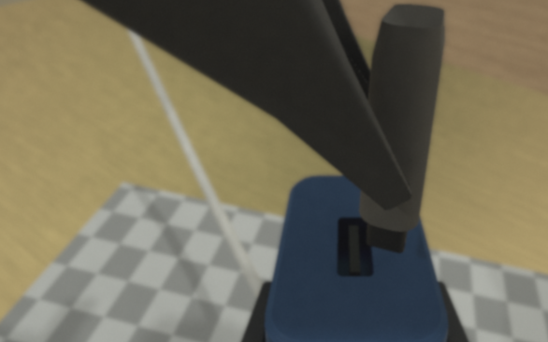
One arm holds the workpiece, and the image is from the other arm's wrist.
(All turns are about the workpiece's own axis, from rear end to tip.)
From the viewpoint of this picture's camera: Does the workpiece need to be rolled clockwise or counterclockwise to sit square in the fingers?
Counterclockwise
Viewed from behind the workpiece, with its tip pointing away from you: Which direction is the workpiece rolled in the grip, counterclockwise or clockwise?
Clockwise
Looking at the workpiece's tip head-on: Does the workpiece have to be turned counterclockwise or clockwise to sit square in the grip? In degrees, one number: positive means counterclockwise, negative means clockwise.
-15.9
